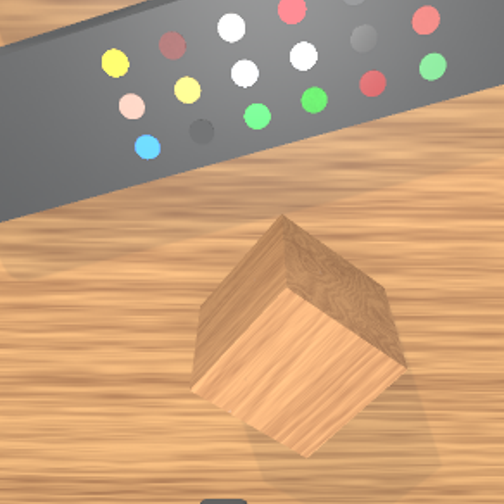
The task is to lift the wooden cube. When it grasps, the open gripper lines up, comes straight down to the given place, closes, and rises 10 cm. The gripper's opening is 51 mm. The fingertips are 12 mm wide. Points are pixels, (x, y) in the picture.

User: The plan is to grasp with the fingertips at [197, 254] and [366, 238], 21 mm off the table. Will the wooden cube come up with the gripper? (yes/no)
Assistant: no
